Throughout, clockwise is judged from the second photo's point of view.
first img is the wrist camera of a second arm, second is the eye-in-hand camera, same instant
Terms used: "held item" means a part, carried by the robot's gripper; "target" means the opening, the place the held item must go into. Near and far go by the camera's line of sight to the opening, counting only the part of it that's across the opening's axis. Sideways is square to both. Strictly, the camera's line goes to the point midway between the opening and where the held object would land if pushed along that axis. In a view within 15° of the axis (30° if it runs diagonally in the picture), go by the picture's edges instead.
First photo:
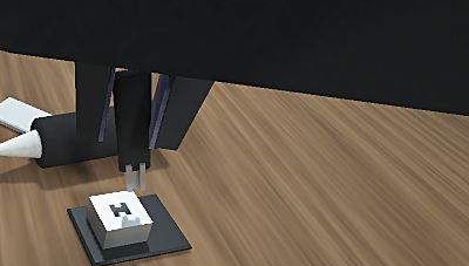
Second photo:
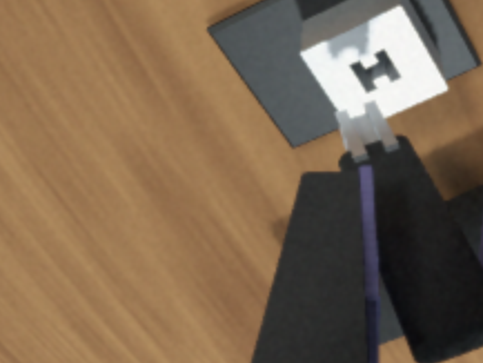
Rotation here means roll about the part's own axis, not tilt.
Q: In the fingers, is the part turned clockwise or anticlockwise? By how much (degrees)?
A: 12 degrees anticlockwise
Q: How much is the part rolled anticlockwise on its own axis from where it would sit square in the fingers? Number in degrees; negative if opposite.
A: +12
